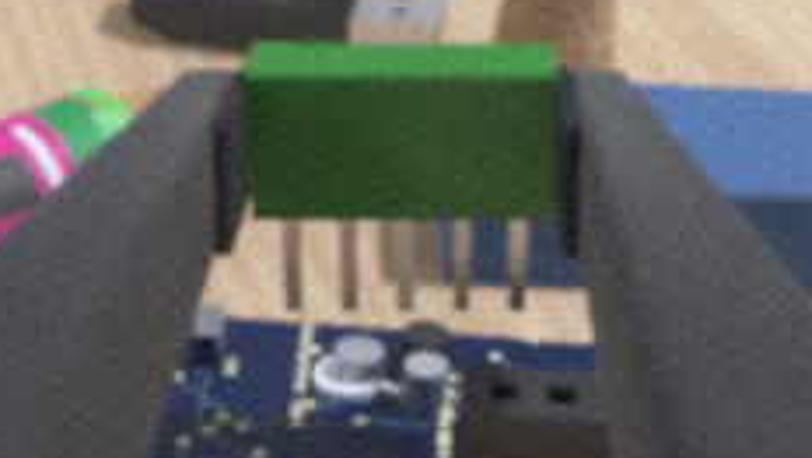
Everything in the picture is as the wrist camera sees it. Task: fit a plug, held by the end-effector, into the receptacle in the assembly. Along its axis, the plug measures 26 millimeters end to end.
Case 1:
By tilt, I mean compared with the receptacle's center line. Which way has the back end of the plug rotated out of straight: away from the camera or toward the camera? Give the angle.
Toward the camera, 3°

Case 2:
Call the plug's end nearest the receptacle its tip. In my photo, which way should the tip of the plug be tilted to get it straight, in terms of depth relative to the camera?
Toward the camera

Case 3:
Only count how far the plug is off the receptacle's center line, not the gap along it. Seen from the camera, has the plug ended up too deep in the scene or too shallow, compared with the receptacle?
Too deep

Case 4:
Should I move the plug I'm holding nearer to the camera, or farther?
I should move it nearer.

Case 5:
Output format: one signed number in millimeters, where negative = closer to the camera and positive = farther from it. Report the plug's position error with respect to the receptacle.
7

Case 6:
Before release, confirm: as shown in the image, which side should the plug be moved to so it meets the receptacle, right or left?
Right

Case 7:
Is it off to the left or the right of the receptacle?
left

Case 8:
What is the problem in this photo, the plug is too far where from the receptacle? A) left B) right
A

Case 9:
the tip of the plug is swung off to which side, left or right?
right

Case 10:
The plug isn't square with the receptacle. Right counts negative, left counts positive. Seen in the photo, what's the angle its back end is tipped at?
5°

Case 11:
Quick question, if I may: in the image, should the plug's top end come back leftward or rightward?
It should come back 5° rightward.
